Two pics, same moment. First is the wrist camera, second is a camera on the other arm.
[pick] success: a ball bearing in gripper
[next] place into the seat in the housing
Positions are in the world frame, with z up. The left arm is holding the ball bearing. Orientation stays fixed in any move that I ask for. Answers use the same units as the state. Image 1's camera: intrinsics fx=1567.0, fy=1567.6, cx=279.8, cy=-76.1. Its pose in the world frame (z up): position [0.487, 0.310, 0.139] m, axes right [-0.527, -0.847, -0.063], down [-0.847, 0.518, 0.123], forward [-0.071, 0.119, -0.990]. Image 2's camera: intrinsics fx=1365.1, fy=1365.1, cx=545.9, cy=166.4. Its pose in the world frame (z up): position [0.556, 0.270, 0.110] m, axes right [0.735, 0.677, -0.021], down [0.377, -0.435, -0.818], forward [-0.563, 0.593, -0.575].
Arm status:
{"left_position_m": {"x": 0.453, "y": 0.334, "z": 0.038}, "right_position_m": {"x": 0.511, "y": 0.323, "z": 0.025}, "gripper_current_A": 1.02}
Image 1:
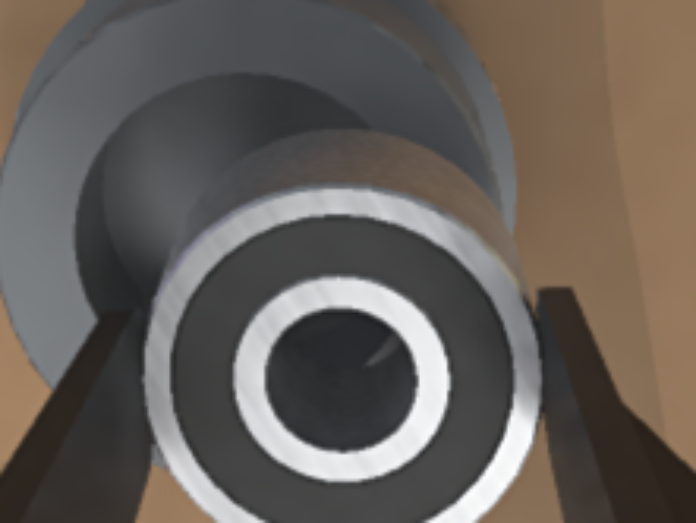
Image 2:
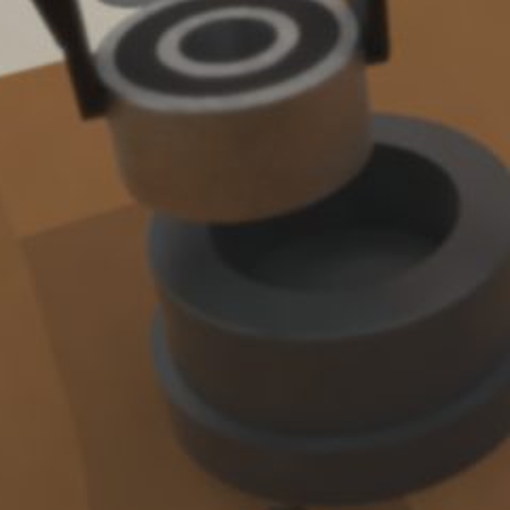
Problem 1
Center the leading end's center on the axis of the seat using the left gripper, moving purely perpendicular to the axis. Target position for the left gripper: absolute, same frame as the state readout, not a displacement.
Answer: {"x": 0.458, "y": 0.340, "z": 0.038}
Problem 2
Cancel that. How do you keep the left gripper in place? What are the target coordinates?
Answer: {"x": 0.453, "y": 0.334, "z": 0.038}
